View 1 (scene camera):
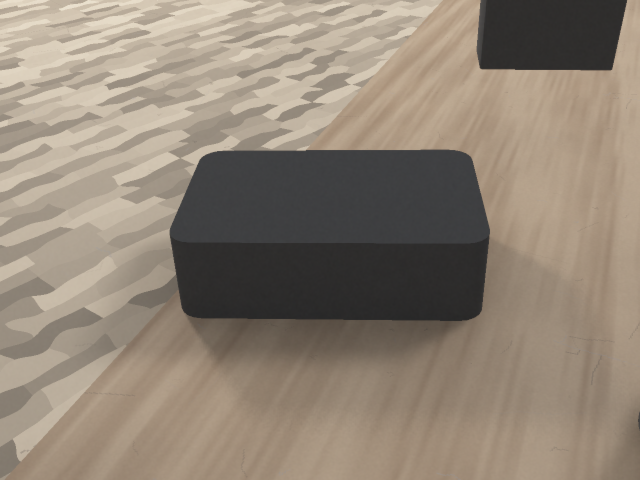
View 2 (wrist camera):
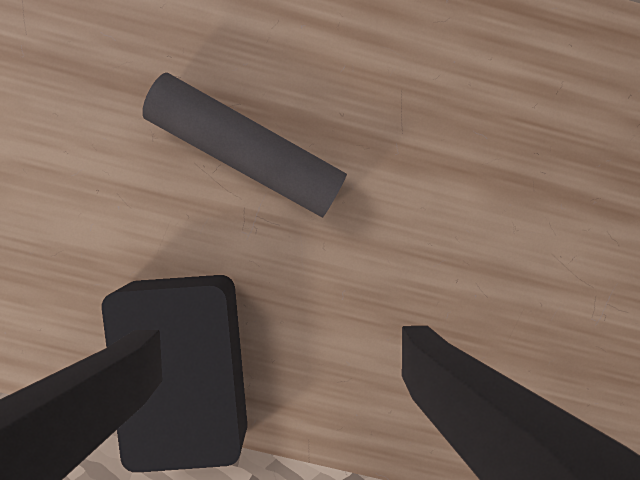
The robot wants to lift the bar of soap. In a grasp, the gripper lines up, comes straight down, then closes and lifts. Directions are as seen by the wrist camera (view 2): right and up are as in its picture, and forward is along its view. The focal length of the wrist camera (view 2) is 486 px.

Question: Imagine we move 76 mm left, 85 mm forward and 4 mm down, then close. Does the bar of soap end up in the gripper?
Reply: No.

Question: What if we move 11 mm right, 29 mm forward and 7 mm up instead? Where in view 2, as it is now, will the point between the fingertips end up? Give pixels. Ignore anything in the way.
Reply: (318, 315)

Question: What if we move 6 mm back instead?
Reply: (280, 358)

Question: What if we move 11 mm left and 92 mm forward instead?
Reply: (275, 310)

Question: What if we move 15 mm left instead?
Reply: (233, 354)
